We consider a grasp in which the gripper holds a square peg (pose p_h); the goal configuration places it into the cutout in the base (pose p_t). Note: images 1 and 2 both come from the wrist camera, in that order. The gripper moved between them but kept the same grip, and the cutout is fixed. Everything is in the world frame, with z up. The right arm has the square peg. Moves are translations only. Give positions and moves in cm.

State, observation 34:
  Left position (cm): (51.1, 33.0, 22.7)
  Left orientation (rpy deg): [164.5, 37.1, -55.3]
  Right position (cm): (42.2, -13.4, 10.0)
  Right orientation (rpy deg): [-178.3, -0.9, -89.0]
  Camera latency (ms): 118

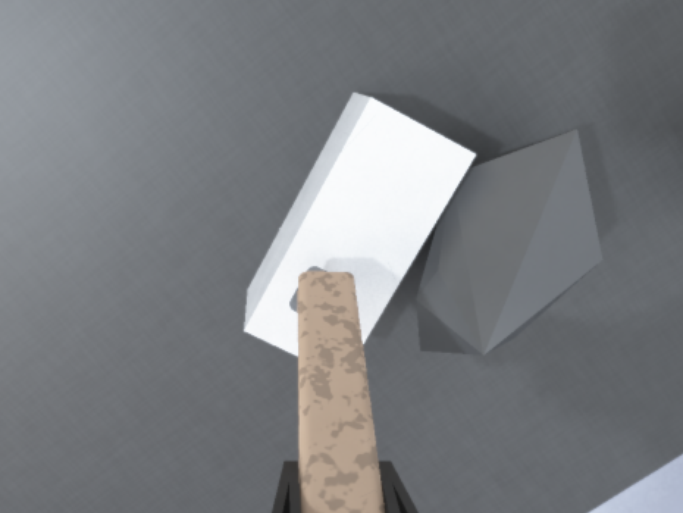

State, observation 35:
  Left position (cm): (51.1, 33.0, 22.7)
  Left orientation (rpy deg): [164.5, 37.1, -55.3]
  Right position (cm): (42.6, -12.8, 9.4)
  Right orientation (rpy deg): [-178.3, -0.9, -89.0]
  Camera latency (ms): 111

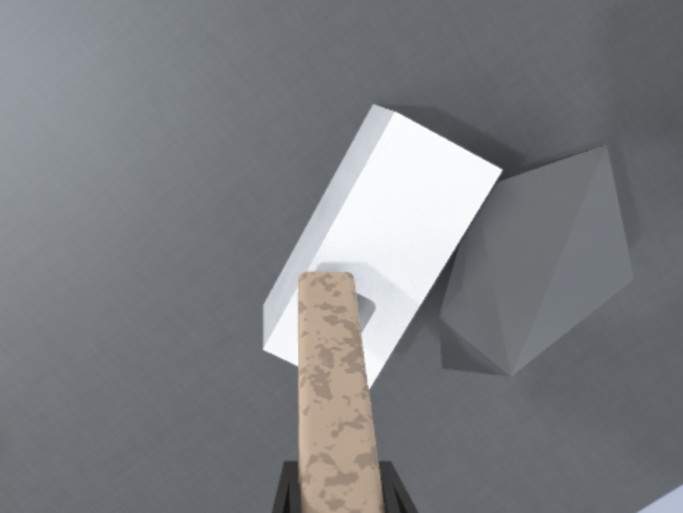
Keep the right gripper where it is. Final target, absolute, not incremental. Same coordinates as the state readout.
(42.6, -12.8, 9.4)
